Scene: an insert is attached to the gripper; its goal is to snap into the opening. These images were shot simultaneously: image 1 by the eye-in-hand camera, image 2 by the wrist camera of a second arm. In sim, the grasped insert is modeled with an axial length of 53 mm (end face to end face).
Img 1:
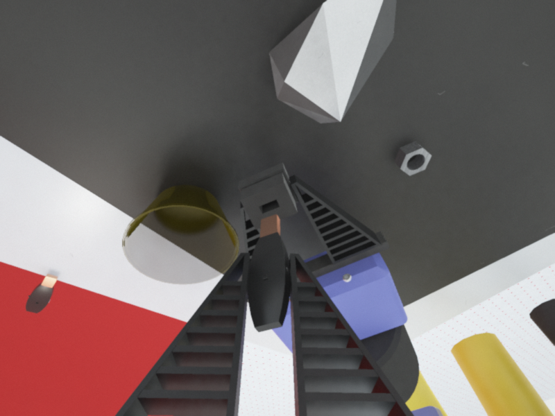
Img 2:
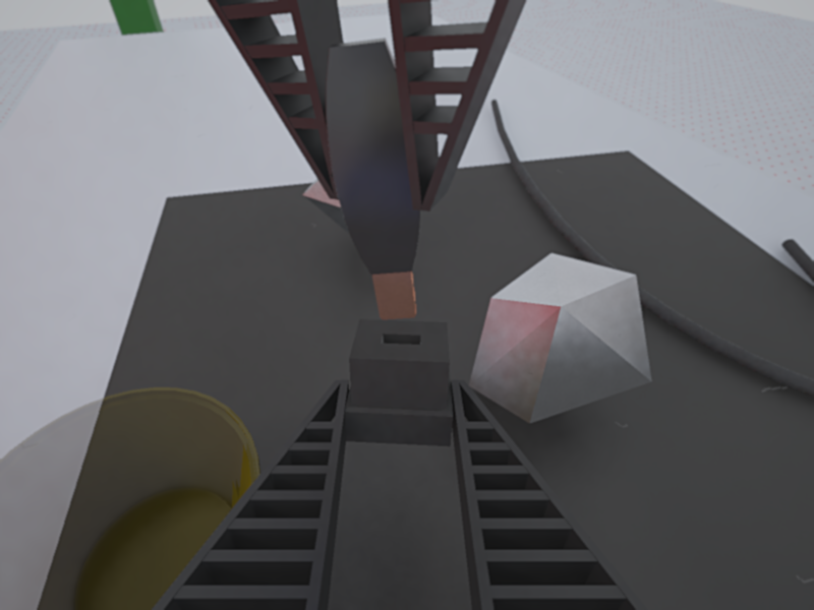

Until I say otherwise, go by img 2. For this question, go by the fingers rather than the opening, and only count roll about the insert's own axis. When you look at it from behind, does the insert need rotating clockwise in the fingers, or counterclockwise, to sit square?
clockwise
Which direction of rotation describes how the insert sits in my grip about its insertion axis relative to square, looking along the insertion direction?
Counterclockwise
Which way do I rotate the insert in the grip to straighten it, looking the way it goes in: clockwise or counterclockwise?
clockwise
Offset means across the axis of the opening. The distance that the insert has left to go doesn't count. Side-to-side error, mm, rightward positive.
-1 mm
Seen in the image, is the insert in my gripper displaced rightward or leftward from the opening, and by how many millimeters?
Leftward, 1 mm
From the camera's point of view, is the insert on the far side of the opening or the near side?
The near side
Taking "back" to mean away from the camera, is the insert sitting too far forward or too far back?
too far forward
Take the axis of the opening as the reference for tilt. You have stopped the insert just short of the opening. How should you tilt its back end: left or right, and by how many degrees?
Right, 7°
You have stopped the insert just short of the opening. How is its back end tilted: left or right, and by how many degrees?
Left, 7°
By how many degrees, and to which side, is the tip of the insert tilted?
7° to the right
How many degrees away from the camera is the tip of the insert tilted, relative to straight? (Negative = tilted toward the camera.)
10°
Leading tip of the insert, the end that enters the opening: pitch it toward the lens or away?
Toward the lens
